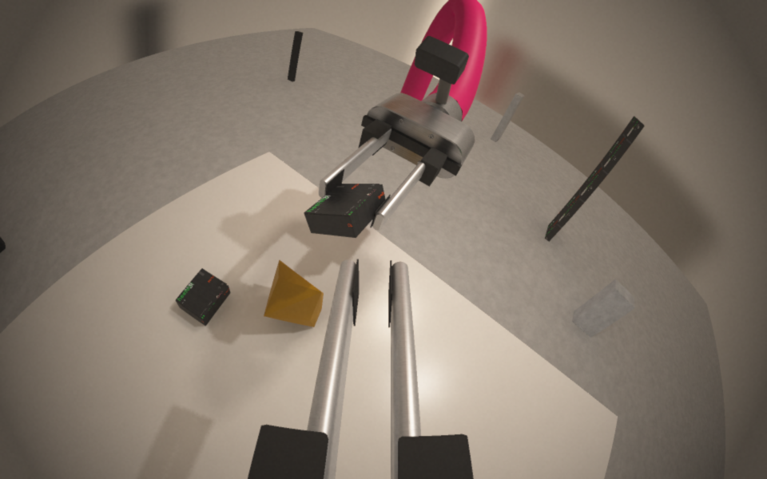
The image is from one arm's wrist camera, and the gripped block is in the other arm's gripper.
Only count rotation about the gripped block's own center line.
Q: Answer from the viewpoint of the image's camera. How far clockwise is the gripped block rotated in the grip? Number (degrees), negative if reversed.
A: -31.2
